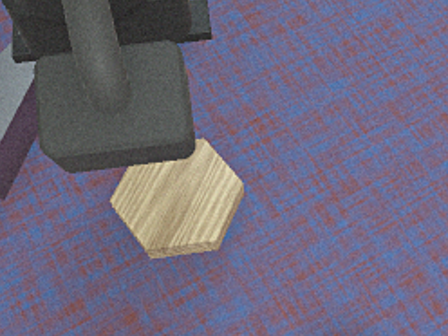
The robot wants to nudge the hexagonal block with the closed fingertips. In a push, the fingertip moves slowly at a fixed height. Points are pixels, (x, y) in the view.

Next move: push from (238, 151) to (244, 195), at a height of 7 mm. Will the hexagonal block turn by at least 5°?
Yes

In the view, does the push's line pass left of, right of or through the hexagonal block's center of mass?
Right of it

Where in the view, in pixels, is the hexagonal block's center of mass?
(178, 197)
